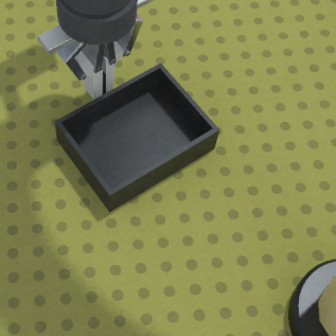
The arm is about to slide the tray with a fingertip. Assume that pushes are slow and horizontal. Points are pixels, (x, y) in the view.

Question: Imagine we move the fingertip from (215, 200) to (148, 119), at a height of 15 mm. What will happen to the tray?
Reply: It slides, and turns counterclockwise by about 20° (seen from above).
